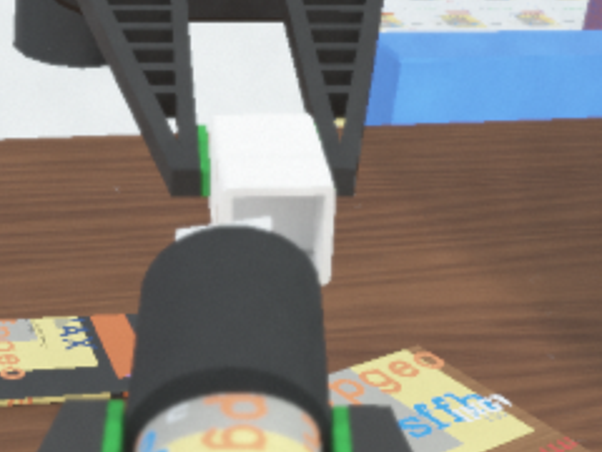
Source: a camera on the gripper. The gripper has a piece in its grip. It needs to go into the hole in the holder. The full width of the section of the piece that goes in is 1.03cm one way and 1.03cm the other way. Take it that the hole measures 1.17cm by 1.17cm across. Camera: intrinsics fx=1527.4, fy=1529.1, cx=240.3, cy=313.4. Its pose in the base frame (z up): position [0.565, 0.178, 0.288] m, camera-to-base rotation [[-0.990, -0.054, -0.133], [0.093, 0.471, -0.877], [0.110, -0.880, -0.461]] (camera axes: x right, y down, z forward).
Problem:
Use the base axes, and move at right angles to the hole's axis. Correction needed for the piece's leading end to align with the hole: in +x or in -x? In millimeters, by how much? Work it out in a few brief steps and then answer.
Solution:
Move right ≈ 5.9 mm, along [-0.96, 0.01, 0.29]
Move away from the camera ≈ 11.5 mm, along [-0.29, -0.04, -0.96]
x: 5.9 × -0.96 + 11.5 × -0.29 = -9.0 mm
So: 9.0 mm -x

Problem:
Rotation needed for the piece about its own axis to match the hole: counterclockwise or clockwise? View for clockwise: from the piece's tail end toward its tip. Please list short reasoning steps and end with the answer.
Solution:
Across its tip, its midline runs from (187, 268) to (275, 256)
Matched to the hole, that would run from (186, 261) to (276, 263)
So it's rolled about 10° counterclockwise
So: clockwise

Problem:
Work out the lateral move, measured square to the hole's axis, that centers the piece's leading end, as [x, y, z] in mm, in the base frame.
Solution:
[-9.0, -0.4, -9.3]

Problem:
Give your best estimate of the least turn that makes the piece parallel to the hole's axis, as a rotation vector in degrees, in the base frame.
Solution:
[1, 0, 5]

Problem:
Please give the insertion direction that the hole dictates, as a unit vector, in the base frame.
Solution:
[0.00, -1.00, 0.04]

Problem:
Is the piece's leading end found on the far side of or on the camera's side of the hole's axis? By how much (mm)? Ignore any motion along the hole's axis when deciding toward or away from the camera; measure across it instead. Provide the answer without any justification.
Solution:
11.5 mm to the camera's side

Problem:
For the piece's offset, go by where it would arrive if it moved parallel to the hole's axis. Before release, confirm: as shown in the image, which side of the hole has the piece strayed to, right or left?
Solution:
Left

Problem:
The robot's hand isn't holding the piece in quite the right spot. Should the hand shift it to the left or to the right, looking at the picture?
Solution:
It should shift it to the right.

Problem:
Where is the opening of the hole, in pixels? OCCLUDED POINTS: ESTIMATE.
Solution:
(277, 237)

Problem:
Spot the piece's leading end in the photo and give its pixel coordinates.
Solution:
(231, 262)

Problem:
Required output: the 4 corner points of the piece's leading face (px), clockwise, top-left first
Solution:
(179, 229), (269, 216), (282, 294), (195, 306)

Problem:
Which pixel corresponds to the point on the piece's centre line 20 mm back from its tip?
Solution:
(229, 360)

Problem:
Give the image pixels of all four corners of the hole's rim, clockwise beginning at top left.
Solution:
(232, 196), (325, 195), (321, 276), (230, 278)

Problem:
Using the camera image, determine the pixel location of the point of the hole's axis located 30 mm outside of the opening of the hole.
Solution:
(307, 364)

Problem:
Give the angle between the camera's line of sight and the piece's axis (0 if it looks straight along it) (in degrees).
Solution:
29

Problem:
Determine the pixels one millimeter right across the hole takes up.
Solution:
7.9

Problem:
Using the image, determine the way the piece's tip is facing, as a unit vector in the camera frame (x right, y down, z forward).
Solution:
[0.01, -0.51, 0.86]

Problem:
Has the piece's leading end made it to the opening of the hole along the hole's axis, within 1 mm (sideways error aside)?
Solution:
no

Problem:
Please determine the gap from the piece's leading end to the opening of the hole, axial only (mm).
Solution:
24.7

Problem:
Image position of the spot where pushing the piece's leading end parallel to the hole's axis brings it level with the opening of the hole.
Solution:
(214, 166)
